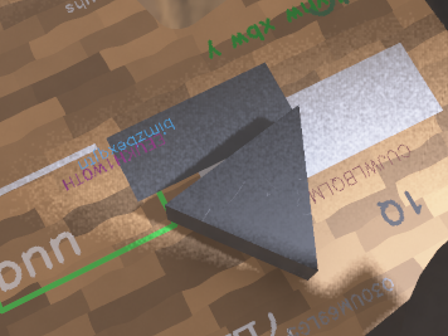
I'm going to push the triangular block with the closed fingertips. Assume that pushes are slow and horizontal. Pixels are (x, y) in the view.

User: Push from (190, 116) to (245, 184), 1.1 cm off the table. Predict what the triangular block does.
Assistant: It slides along with almost no turn.
